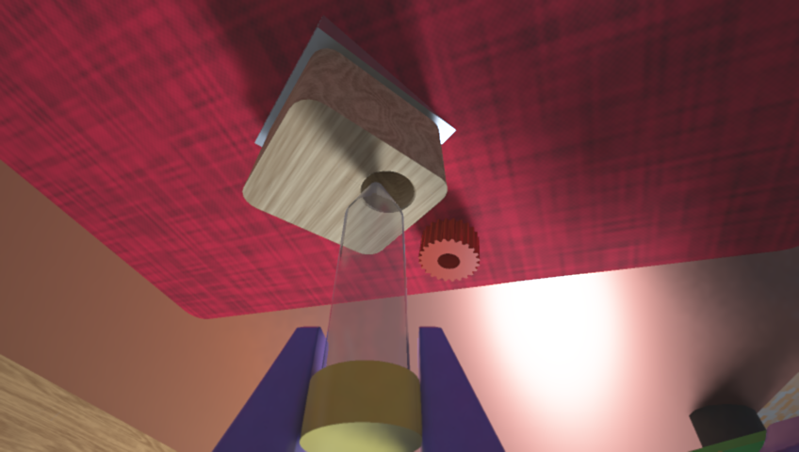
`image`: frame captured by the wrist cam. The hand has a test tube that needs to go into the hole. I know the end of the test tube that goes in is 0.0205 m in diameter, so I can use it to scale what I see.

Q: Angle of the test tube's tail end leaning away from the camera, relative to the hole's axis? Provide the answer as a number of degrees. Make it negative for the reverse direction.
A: -6
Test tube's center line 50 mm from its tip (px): (370, 293)
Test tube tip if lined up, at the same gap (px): (387, 197)

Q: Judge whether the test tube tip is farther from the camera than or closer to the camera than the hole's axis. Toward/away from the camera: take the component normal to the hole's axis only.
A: Closer

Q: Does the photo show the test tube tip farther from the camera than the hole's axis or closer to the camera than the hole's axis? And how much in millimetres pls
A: Closer, 5.0 mm

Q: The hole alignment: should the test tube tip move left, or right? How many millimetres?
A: Right, 4.6 mm
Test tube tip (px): (375, 187)
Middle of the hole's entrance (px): (387, 193)
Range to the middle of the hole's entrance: 14.0 cm
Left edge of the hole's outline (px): (360, 191)
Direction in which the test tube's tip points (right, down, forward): [-0.03, -0.68, 0.74]
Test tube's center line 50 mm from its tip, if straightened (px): (367, 303)
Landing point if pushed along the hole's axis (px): (376, 183)
